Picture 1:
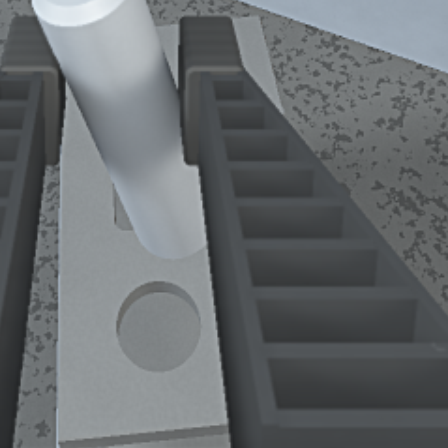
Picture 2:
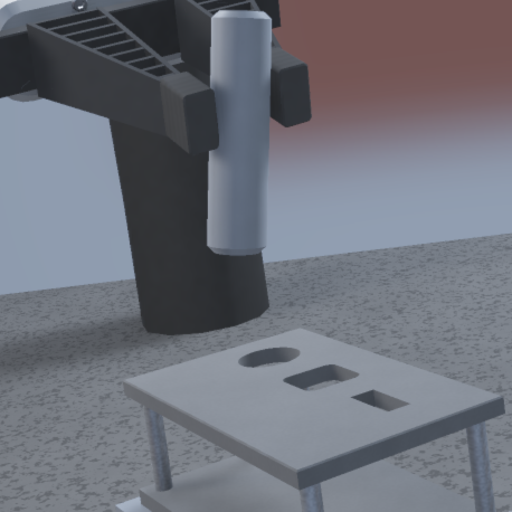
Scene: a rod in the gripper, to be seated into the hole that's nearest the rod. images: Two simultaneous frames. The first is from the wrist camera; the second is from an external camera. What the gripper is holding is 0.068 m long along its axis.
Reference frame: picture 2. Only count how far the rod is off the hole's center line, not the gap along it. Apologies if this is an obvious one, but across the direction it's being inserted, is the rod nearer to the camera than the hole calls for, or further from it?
nearer
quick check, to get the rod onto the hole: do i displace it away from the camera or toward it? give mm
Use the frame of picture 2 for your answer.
away from the camera, 5.0 mm
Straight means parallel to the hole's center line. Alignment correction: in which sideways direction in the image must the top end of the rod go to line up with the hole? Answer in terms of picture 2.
Left
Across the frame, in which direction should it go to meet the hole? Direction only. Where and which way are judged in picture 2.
right
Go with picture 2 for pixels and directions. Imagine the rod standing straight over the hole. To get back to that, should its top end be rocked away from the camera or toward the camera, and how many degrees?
Toward the camera, 4 degrees.
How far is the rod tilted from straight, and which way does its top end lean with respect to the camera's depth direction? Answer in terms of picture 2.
4 degrees, top end away from the camera
